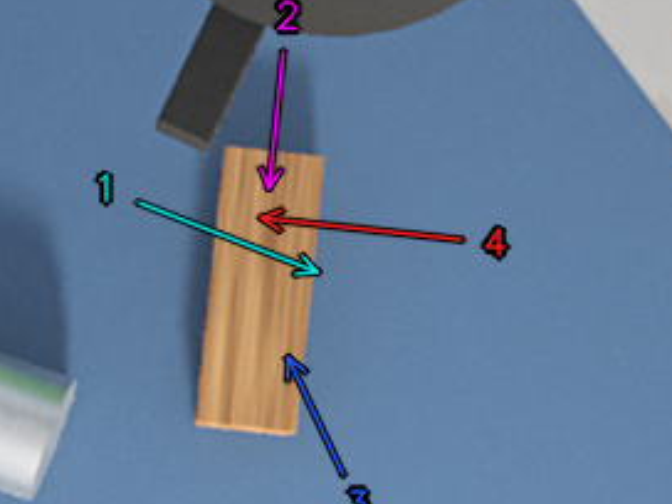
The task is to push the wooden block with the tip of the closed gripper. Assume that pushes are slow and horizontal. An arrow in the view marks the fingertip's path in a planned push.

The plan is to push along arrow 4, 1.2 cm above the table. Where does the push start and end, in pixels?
From [462, 239] to [261, 218]

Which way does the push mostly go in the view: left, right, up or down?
left

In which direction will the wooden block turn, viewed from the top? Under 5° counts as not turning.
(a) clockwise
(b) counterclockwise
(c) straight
b
